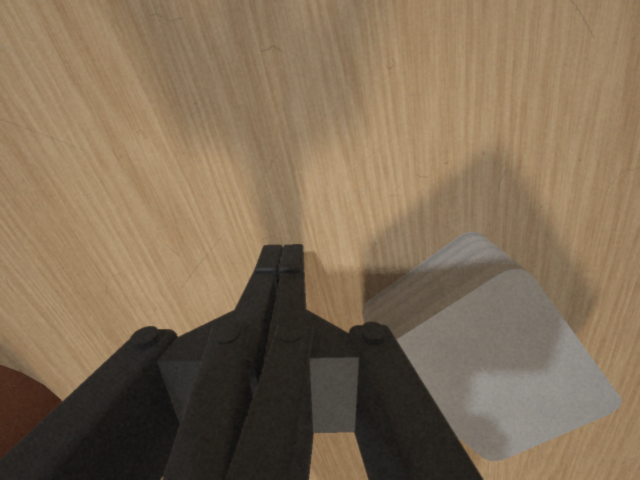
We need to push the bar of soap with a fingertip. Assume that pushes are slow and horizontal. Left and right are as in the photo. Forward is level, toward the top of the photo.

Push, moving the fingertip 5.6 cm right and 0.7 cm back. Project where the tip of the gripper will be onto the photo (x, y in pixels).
(451, 293)

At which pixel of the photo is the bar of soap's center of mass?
(484, 356)

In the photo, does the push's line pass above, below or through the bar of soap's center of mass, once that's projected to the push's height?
Above it

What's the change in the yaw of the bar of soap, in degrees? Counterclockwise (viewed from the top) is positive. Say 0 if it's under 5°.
-12

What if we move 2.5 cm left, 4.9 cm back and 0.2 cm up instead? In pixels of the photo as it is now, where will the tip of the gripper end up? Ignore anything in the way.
(227, 385)

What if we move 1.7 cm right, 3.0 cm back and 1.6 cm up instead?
(337, 382)

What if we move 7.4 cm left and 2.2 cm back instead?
(82, 330)
